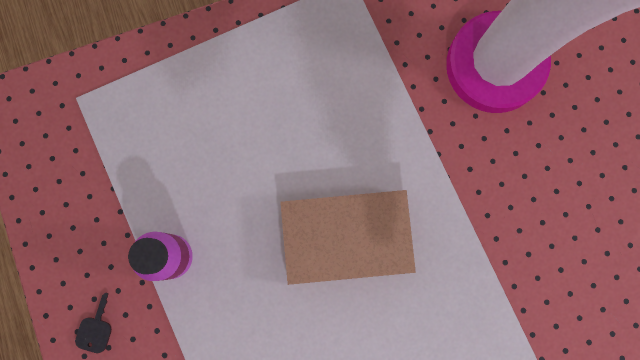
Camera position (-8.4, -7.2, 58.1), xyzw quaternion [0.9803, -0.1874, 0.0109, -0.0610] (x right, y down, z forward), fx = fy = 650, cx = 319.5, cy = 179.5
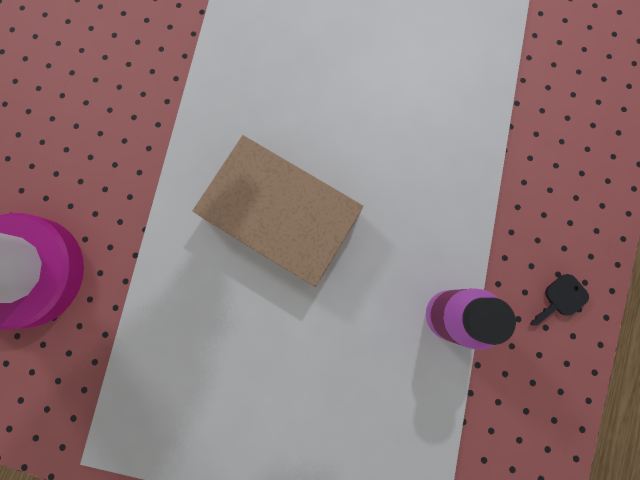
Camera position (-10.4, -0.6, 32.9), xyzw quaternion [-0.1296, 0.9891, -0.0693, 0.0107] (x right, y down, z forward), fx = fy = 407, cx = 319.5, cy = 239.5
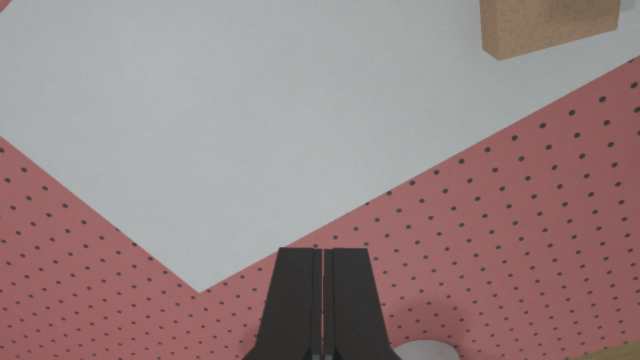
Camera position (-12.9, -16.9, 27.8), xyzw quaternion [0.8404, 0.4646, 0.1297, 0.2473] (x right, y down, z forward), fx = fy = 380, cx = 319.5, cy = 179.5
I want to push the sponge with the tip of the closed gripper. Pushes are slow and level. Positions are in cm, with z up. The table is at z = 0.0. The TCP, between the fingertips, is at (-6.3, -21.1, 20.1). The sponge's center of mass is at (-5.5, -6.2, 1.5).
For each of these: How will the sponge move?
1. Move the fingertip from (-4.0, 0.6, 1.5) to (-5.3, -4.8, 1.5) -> It slides along with almost no turn.
